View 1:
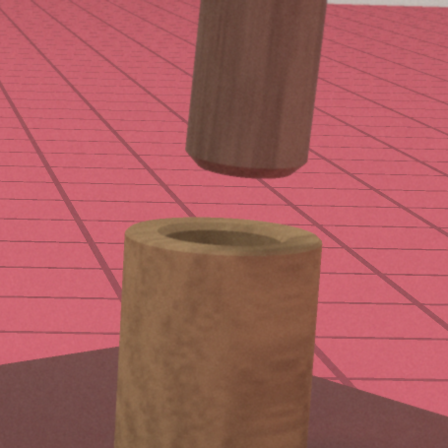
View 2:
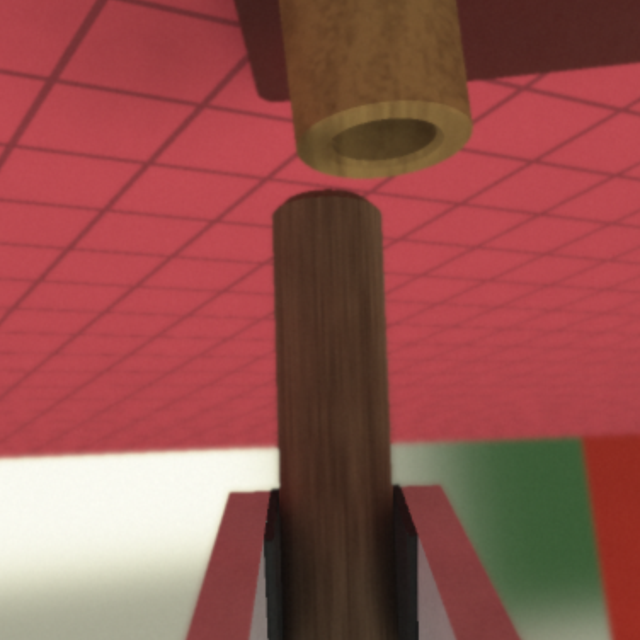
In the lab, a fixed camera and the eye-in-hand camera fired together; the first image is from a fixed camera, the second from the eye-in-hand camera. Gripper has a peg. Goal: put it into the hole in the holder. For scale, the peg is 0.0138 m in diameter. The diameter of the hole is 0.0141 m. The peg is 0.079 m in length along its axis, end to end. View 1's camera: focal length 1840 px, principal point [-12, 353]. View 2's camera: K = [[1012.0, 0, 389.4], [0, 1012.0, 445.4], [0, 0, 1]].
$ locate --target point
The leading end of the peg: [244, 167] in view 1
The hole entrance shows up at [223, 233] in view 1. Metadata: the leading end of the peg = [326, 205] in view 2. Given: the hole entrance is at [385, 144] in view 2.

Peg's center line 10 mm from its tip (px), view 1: [254, 80]
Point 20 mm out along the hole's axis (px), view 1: [233, 66]
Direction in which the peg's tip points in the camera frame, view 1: [-0.07, 0.95, 0.31]
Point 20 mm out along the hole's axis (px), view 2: [403, 290]
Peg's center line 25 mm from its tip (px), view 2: [333, 401]
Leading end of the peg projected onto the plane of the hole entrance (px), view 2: [318, 134]
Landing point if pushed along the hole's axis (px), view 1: [239, 249]

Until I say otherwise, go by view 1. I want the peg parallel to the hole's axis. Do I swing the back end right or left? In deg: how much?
3° left

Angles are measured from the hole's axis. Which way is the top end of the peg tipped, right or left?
It's tipped right.

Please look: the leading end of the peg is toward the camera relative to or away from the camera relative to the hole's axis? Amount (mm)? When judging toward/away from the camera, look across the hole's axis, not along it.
10.1 mm toward

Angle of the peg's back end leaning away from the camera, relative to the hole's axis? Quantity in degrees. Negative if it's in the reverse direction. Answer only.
-4

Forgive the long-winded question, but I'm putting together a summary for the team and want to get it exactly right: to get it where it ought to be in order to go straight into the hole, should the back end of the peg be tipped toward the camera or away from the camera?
Away

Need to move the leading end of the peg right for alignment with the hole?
No

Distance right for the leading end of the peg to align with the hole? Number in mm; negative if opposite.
-2.0

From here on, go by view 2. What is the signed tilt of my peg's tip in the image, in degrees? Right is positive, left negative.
5°

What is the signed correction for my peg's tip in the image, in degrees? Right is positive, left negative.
-5°
